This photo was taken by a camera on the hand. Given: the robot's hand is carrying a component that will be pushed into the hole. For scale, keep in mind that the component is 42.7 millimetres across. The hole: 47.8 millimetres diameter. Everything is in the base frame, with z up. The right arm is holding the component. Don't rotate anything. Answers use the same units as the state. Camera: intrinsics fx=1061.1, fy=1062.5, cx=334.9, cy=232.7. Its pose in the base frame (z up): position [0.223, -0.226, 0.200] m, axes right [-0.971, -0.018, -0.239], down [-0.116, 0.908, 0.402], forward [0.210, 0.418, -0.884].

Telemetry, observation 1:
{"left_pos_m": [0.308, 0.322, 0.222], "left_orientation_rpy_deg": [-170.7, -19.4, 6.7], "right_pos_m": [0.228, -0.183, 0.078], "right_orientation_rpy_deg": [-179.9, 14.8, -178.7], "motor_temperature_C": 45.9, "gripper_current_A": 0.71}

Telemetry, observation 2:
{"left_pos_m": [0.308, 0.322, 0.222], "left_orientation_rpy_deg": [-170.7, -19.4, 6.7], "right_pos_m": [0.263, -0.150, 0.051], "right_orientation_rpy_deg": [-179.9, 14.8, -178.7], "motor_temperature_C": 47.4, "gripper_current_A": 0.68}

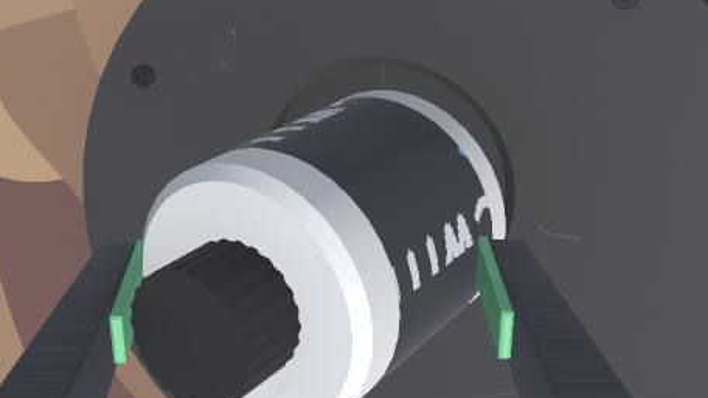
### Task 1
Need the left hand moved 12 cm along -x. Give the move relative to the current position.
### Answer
[-0.120, 0.000, 0.000]
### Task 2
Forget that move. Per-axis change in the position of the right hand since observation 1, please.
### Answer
[0.035, 0.033, -0.027]
